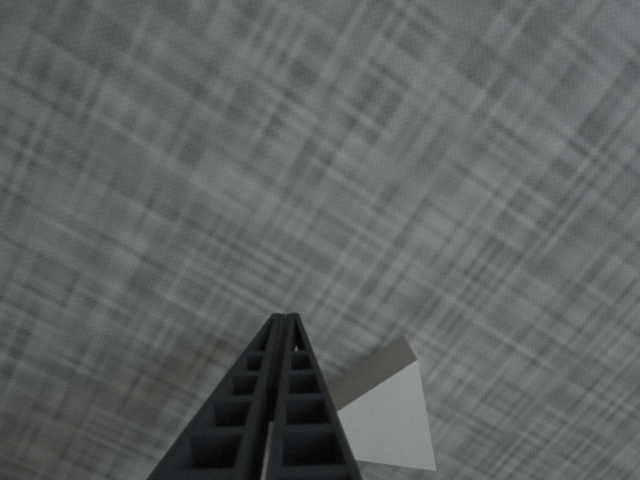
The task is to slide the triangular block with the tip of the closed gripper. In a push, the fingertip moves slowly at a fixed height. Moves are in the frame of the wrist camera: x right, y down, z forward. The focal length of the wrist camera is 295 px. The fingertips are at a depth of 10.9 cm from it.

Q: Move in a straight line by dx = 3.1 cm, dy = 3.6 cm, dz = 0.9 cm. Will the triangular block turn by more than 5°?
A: No

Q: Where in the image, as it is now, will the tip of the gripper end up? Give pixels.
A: (367, 409)

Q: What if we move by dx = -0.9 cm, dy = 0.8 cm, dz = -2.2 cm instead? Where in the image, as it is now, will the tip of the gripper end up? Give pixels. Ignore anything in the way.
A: (247, 376)
